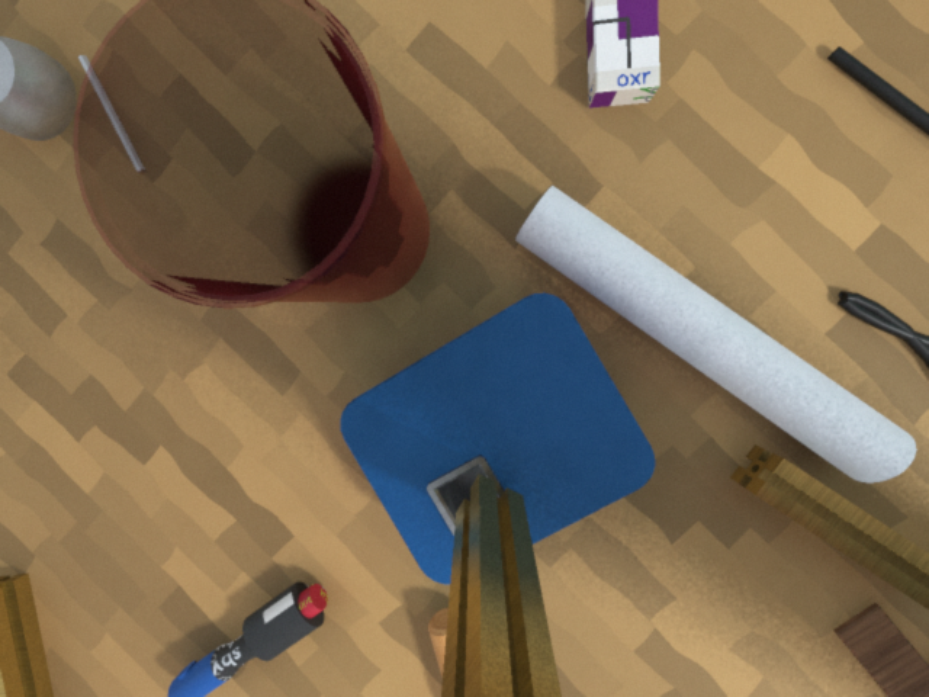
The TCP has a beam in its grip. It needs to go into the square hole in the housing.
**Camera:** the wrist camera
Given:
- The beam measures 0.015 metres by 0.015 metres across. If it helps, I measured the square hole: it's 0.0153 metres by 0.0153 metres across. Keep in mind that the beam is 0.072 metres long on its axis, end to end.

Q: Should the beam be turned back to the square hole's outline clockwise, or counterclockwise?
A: clockwise

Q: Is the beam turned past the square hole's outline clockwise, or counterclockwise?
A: counterclockwise

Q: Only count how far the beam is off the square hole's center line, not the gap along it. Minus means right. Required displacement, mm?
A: 5.9 mm

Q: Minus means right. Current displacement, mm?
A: -5.9 mm

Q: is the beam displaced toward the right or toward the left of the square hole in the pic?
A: toward the right

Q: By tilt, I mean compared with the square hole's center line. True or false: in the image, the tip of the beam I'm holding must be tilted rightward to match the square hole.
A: True

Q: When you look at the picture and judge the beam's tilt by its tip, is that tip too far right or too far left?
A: The tip is too far left.

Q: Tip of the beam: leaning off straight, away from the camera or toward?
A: Toward

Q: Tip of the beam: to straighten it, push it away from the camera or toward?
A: Away
